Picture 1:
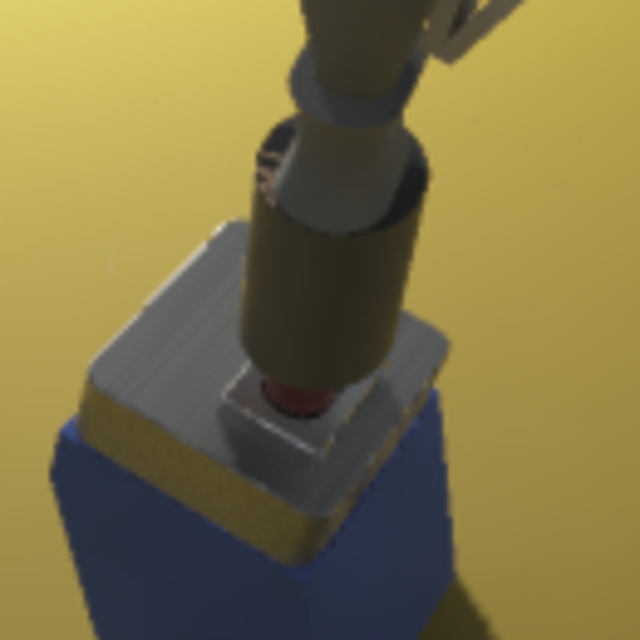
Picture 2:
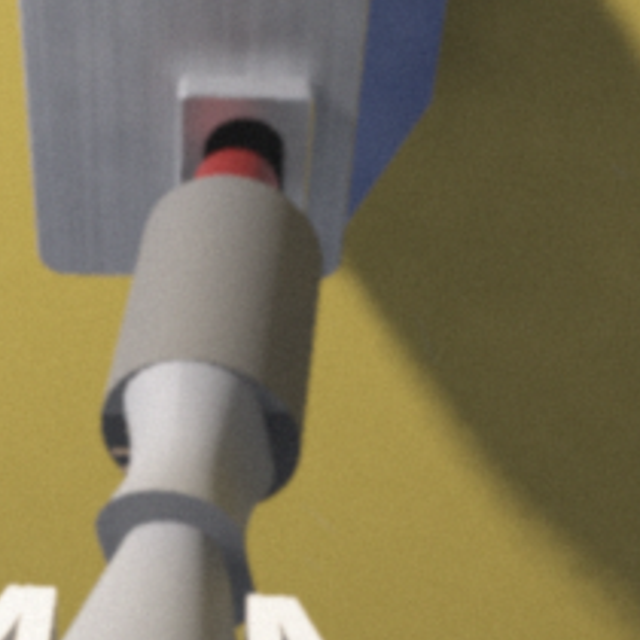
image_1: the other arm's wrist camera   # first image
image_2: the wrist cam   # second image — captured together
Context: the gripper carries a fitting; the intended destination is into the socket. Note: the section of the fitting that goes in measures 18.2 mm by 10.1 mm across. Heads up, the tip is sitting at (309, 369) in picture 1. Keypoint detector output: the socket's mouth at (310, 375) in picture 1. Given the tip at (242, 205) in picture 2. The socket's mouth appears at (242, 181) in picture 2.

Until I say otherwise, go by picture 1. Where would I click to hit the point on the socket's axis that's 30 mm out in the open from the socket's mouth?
(366, 228)

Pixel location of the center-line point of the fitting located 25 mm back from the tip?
(330, 246)

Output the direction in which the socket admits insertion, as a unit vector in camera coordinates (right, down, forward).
[-0.24, 0.70, 0.67]

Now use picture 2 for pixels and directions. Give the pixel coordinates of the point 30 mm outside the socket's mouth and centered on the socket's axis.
(243, 331)

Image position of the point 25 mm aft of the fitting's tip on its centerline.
(217, 345)

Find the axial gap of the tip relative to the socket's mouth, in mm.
2.9

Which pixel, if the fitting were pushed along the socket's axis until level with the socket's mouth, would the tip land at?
(242, 192)

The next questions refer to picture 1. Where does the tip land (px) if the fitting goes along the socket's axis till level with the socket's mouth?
(304, 382)

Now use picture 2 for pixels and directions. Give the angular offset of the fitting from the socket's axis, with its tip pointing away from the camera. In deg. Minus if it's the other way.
-5

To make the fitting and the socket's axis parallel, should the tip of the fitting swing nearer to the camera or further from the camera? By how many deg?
5° further

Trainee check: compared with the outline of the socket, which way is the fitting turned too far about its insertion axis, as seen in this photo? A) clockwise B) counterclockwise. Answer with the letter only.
B

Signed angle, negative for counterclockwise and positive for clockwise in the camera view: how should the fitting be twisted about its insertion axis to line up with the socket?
11°

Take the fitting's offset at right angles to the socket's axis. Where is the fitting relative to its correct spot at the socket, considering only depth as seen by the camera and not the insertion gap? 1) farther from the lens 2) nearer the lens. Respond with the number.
1

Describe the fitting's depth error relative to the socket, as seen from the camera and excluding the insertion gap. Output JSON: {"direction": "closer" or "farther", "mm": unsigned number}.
{"direction": "farther", "mm": 1.7}

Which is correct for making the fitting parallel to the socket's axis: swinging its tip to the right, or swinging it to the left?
Left
